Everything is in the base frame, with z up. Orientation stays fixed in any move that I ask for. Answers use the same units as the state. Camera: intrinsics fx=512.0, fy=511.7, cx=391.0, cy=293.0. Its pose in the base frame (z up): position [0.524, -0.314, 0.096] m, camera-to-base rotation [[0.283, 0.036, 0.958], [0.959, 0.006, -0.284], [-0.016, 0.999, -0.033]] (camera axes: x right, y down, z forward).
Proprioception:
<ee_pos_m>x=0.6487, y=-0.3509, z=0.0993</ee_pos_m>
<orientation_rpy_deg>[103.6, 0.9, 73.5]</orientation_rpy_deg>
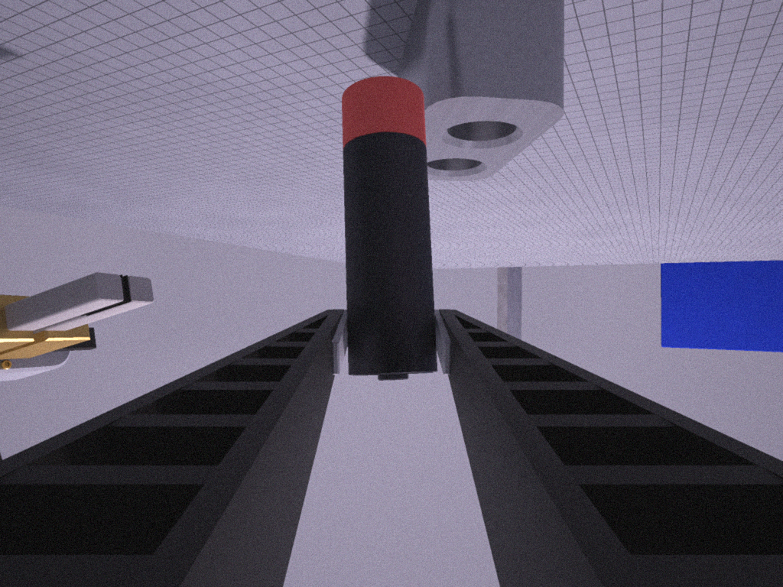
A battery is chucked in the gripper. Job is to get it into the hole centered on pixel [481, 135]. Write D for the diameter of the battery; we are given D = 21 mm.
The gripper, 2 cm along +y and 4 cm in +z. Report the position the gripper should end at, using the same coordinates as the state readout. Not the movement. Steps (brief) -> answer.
Now at x=0.6487, y=-0.3509, z=0.0993
Move by x=0.0000, y=0.0200, z=0.0400
x: 0.6487 + 0.0000 = 0.6487
y: -0.3509 + 0.0200 = -0.3309
z: 0.0993 + 0.0400 = 0.1393
Answer: x=0.6487, y=-0.3309, z=0.1393
